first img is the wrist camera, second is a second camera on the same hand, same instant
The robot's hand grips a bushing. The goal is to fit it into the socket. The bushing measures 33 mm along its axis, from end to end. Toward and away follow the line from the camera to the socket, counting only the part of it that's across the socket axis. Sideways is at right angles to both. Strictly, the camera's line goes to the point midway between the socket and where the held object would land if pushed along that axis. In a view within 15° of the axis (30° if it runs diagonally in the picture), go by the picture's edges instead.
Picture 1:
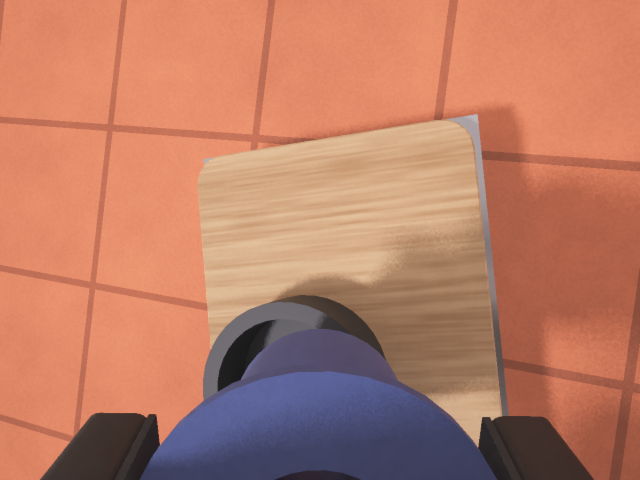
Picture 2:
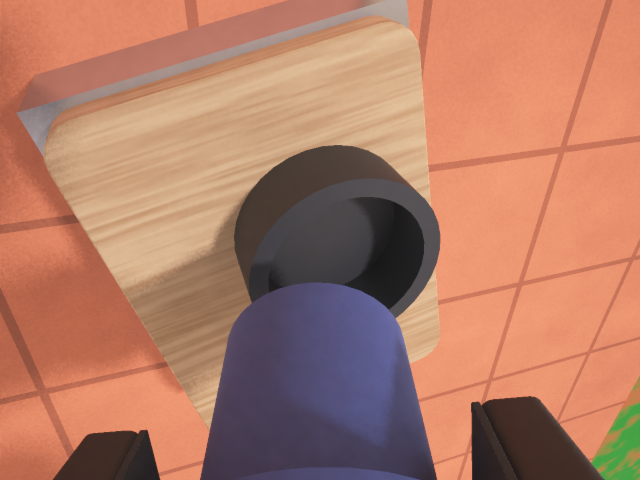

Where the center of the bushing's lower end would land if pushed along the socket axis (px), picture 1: [340, 388]
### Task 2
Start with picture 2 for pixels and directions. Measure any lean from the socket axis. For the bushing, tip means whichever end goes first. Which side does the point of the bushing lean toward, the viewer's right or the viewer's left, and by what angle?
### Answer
The viewer's right, 15.0°
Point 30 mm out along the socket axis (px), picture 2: [436, 410]
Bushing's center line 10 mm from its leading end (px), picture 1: [319, 443]
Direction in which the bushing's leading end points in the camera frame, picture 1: [0.00, -0.08, 1.00]
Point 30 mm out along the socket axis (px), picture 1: [202, 462]
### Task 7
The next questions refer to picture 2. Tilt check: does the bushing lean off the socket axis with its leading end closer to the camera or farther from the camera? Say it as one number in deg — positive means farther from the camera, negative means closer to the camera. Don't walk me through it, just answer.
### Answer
+9.2
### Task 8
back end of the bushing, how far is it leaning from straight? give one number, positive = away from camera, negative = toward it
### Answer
-9.2°
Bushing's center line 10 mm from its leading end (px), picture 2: [316, 407]
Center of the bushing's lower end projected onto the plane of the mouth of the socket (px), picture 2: [291, 298]
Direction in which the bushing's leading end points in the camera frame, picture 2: [-0.02, -0.52, 0.85]
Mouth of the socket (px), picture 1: [285, 395]
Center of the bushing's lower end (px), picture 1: [319, 412]
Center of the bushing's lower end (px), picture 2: [315, 353]
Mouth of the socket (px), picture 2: [349, 270]
